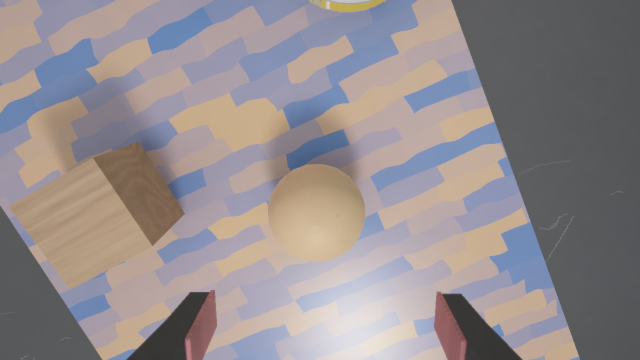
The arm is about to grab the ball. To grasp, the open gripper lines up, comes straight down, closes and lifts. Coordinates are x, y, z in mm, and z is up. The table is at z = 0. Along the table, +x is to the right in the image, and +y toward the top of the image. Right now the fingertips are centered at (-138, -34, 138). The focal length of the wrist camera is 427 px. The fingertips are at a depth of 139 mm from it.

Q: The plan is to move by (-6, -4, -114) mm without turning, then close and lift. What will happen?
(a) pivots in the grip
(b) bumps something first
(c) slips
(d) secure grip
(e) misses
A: d

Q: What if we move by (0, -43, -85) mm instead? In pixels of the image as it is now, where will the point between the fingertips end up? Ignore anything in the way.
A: (325, 295)

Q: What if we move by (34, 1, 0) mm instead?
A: (430, 307)
